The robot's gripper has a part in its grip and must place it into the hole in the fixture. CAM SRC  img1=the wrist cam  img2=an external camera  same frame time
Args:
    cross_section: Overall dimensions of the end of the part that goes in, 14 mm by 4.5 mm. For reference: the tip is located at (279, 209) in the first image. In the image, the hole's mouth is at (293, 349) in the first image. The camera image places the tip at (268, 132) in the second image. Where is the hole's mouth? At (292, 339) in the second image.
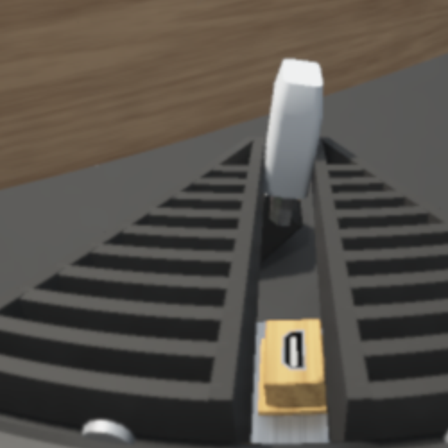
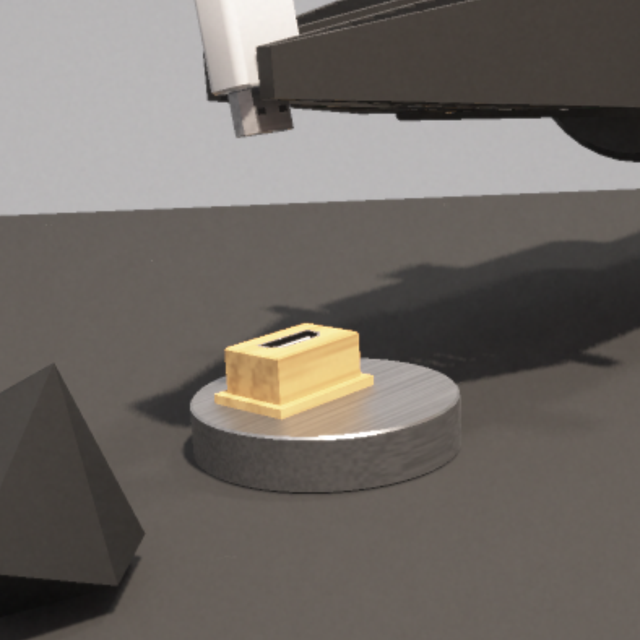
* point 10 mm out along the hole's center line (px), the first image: (292, 324)
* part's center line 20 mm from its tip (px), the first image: (291, 136)
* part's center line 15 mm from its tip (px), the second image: (254, 58)
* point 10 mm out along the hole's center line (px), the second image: (289, 293)
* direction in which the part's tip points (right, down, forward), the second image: [0.18, 0.98, 0.11]
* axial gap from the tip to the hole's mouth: 44 mm
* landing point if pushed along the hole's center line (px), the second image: (281, 345)
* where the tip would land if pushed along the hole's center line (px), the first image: (287, 337)
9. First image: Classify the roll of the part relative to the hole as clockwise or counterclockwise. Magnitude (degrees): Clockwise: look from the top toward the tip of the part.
0°
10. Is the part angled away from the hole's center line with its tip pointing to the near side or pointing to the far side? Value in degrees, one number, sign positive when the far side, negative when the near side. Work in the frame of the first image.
1
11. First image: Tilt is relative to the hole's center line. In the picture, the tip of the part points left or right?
left
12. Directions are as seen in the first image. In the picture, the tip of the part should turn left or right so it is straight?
right
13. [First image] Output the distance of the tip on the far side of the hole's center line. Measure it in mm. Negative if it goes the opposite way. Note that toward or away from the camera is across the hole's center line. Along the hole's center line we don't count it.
5
